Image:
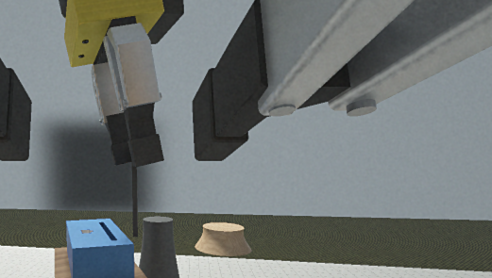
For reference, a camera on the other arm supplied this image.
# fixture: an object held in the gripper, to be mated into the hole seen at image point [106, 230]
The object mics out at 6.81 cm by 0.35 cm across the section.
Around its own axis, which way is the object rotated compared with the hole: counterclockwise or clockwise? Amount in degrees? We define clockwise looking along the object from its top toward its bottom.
15° clockwise
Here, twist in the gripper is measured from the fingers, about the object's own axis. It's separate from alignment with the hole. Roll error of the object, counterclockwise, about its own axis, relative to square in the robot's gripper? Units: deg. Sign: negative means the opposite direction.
-15
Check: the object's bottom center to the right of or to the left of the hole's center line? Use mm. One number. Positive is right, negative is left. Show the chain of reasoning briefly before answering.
Bottom at [135, 228], hole at [106, 230]
Gap along the axis ≈ 1.0 mm
Pushed straight in, it lands at [135, 229]
Its miss has a component of 28.9 px right
Scale that way ≈ 1.18 px/mm
Offset = 28.9 / 1.18 = 24.5 mm
So: 24.5
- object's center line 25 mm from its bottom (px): [135, 198]
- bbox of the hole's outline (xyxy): [98, 222, 117, 240]
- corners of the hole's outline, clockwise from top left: [98, 222], [103, 222], [117, 240], [111, 240]
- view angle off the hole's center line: 77°
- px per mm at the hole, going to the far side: 0.3
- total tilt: 1°
